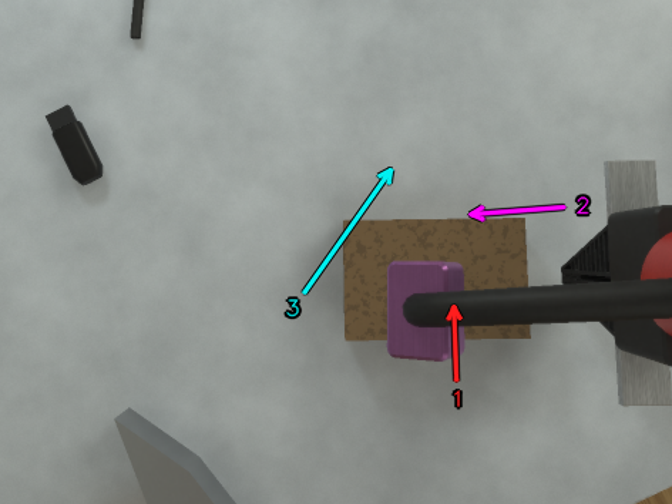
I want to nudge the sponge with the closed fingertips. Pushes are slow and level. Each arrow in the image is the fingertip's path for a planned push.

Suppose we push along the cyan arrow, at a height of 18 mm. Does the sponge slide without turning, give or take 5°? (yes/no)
no
